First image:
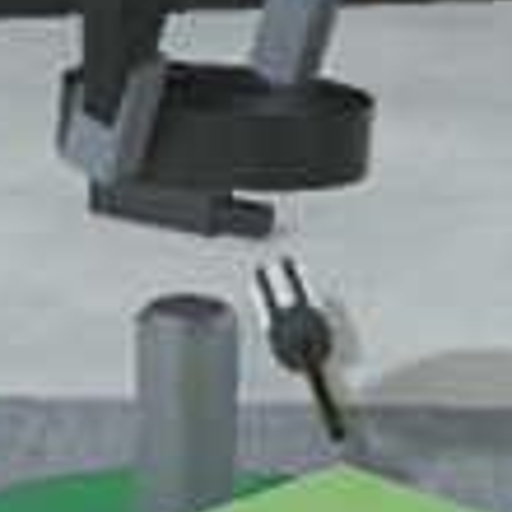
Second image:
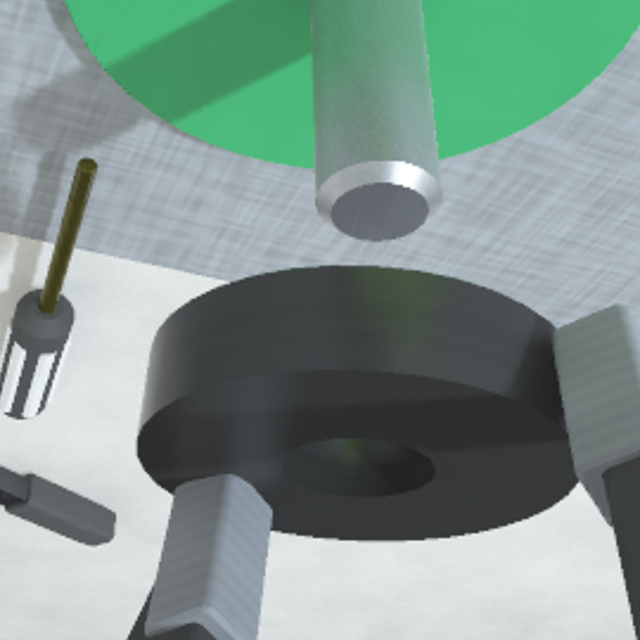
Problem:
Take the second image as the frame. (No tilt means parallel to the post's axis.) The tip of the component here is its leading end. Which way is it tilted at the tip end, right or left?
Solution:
right
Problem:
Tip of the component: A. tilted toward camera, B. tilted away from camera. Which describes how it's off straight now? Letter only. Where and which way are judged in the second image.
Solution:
A
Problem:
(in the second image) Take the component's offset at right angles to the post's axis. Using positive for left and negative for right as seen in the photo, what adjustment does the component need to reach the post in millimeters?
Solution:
-3.4 mm
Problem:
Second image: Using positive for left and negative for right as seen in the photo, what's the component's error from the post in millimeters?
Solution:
+3.4 mm
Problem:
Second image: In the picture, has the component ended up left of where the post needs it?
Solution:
Yes
